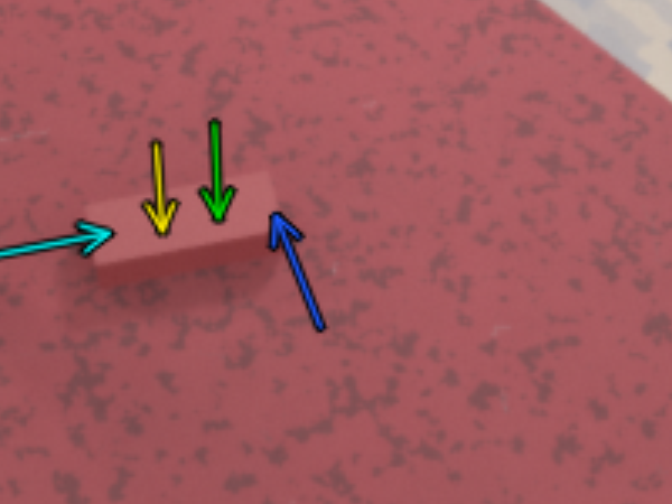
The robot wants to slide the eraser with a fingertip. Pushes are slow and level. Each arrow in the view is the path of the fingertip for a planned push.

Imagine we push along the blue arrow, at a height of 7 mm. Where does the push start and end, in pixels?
From [320, 327] to [276, 216]

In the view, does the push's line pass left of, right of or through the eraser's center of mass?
Right of it

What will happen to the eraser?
It slides, and turns counterclockwise by about 20° (seen from above).
